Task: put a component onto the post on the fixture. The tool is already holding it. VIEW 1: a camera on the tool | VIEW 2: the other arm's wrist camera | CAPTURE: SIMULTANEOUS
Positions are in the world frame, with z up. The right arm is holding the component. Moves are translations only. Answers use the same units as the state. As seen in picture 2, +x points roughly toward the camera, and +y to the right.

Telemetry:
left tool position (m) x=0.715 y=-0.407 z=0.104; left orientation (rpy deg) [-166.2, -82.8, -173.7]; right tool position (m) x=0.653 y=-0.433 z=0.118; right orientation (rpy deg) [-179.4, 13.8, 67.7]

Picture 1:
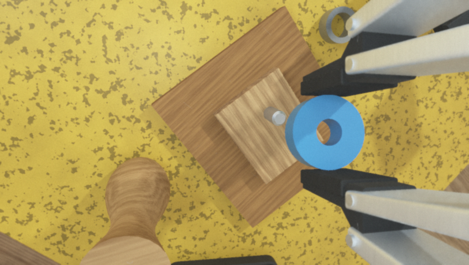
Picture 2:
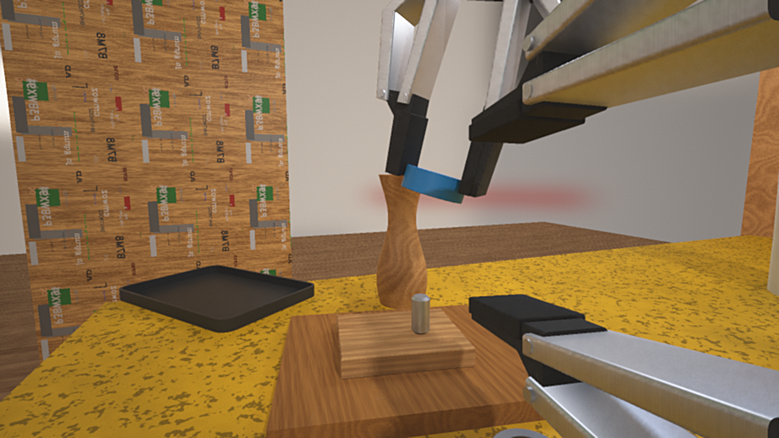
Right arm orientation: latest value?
[-179.4, 13.8, 67.7]
